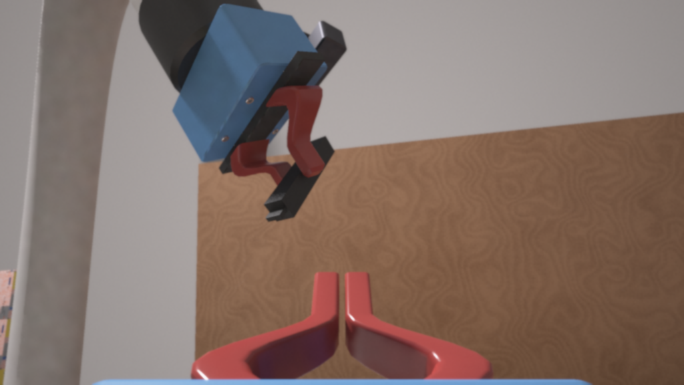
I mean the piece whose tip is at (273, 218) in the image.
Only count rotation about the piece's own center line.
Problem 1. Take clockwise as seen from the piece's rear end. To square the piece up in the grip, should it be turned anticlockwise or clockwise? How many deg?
clockwise, 23°
